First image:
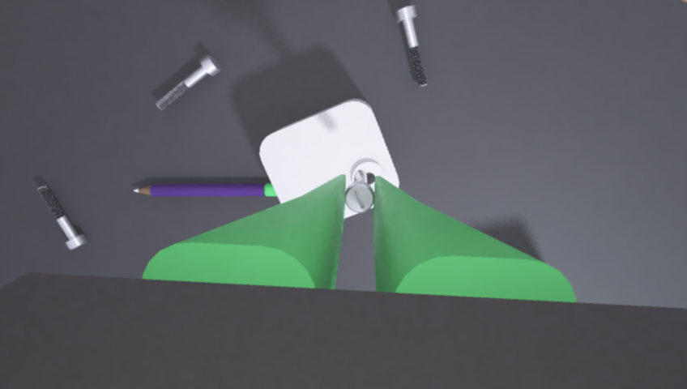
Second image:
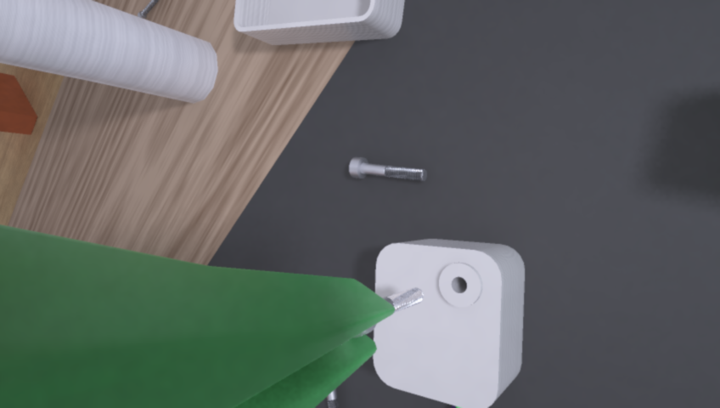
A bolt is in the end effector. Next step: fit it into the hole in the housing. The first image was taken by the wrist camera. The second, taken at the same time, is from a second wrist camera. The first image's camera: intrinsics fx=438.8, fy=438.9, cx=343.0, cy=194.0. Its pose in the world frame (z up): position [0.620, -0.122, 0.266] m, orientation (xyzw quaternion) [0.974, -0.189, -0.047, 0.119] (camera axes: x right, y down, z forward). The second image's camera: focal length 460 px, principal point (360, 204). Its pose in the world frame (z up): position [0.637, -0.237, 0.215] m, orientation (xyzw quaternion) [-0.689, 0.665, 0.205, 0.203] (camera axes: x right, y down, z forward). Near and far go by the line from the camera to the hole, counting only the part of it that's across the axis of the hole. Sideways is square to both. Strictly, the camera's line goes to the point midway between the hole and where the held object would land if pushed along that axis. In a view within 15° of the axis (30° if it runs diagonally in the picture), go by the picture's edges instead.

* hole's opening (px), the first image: (369, 178)
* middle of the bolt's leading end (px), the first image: (360, 175)
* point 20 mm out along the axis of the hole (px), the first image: (369, 187)
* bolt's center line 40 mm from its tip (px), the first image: (359, 196)
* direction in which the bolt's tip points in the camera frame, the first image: [0.05, -0.25, 0.97]
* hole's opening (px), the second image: (459, 285)
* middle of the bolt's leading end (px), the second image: (416, 295)
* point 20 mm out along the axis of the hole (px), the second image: (439, 292)
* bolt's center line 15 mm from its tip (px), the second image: (397, 302)
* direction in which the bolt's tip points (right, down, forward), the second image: [0.55, 0.01, 0.83]
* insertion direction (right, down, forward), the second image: [0.55, 0.01, 0.83]
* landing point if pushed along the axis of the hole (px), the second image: (441, 286)
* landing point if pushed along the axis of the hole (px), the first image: (361, 166)
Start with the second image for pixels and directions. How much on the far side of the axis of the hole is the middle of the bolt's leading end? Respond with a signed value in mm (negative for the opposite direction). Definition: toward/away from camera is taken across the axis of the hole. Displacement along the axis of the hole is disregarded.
7.5
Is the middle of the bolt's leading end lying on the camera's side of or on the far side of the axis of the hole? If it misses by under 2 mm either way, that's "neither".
far side
